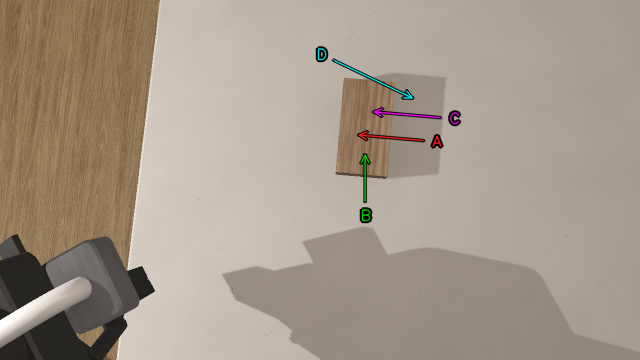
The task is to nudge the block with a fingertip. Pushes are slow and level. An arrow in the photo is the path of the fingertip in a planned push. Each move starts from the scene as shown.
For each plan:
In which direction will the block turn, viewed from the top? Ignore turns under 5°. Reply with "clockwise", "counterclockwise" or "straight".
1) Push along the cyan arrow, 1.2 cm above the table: clockwise
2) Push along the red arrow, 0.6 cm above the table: clockwise
